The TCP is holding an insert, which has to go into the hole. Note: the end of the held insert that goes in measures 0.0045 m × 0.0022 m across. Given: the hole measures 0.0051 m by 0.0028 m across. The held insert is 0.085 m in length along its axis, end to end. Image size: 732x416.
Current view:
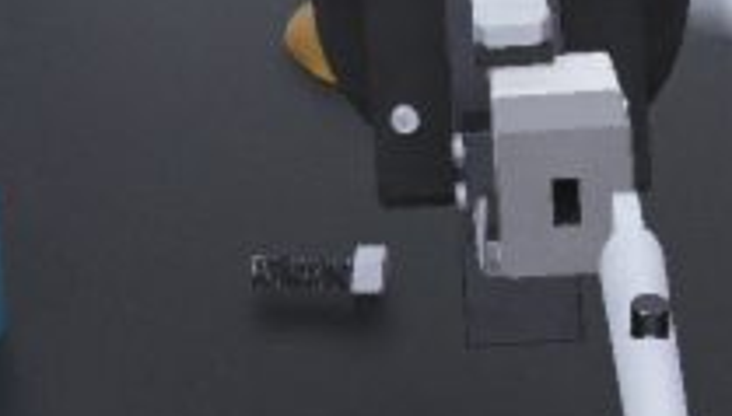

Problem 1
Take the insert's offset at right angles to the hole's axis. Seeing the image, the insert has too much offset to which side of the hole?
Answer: The right
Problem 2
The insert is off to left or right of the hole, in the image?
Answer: Right
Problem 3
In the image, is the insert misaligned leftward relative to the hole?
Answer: No
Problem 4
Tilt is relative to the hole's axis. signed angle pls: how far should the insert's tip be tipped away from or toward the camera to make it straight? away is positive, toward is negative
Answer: +6°
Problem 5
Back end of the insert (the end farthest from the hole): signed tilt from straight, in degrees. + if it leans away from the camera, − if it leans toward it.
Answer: 6°
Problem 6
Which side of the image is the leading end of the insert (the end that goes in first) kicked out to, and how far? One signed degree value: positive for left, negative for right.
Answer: -2°
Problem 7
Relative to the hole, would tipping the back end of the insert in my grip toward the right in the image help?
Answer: Yes
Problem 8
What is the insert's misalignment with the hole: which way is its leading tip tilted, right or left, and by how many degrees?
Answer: Right, 2 degrees
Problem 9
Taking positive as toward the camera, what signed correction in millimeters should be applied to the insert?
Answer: -5.5 mm
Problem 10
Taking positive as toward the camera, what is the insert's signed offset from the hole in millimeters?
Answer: +5.5 mm
